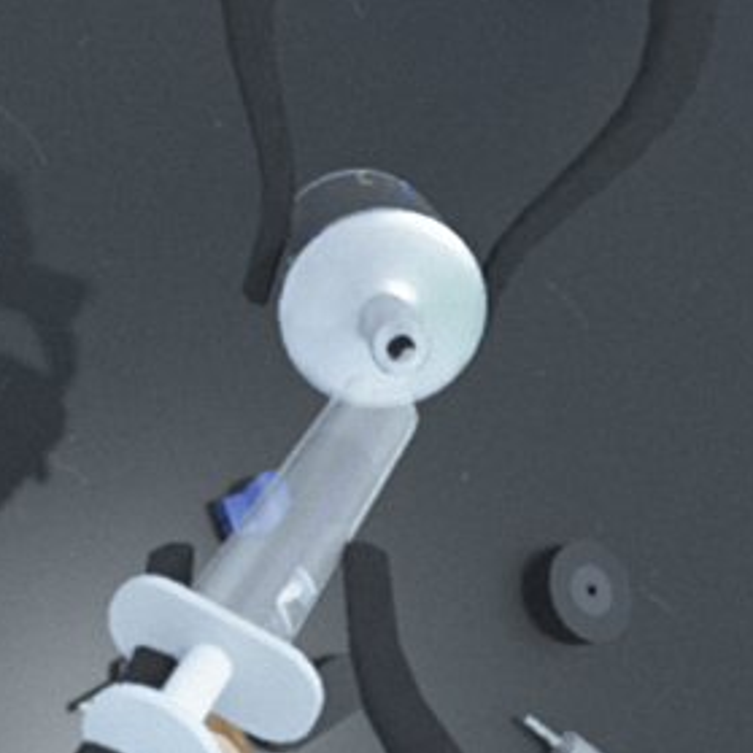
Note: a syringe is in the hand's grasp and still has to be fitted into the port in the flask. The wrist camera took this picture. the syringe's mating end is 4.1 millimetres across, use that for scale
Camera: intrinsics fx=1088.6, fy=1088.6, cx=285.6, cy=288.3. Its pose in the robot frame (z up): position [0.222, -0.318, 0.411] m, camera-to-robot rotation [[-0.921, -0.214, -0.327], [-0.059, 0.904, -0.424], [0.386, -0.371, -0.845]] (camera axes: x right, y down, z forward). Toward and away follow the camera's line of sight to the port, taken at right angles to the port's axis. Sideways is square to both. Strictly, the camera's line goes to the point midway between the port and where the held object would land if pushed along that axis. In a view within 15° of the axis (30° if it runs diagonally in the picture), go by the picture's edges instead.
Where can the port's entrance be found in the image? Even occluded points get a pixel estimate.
[401, 348]

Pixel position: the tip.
[411, 356]

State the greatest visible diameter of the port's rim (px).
31

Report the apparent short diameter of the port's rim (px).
28

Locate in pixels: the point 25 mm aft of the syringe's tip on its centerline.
[366, 425]

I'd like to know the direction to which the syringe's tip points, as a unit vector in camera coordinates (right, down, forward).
[0.39, -0.40, 0.83]

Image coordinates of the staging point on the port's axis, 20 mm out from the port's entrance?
[420, 389]

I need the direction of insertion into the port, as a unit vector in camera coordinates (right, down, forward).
[-0.07, -0.29, 0.95]

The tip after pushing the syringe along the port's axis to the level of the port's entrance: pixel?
[407, 348]

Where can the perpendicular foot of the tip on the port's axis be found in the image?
[405, 356]

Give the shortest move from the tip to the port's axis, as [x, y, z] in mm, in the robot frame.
[1.1, 0.1, -0.4]

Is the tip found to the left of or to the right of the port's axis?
Right

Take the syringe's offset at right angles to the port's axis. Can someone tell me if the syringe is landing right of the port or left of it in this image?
It's landing right of it.

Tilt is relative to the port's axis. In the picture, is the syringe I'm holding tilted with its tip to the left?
No

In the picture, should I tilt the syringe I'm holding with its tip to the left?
Yes
